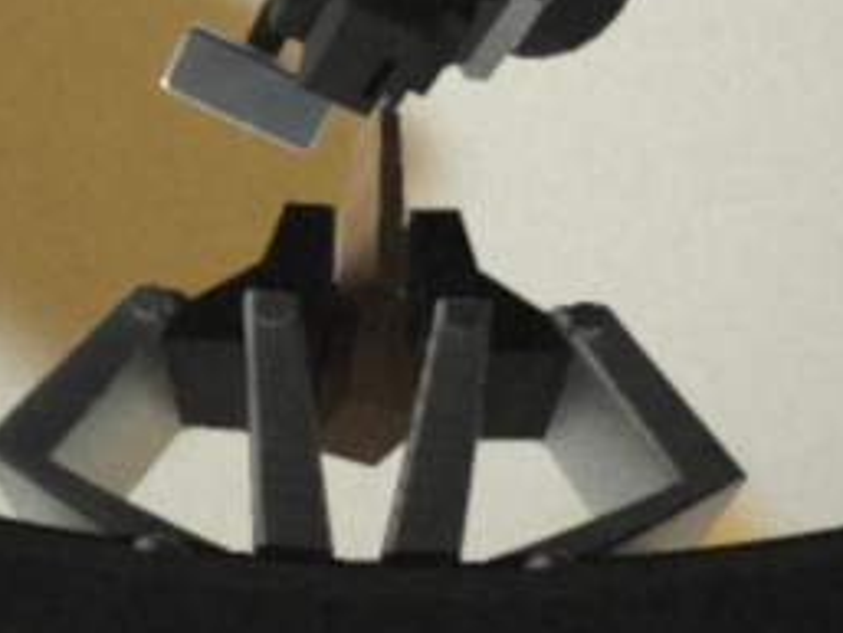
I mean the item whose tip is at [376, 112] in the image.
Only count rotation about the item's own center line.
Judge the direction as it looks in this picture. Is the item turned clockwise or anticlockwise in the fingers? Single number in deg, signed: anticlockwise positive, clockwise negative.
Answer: -26

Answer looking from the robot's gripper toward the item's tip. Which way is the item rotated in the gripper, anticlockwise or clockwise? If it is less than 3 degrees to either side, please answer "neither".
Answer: clockwise

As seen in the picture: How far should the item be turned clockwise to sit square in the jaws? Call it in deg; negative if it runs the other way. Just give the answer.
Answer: -26
